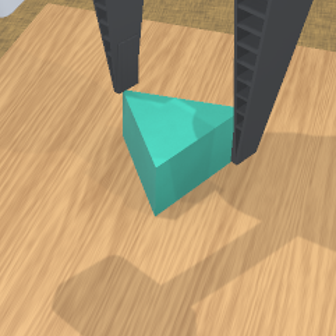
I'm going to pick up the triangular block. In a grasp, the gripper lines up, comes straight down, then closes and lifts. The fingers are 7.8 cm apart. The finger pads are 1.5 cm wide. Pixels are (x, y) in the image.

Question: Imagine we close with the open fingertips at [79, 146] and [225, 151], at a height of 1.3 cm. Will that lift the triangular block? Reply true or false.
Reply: false
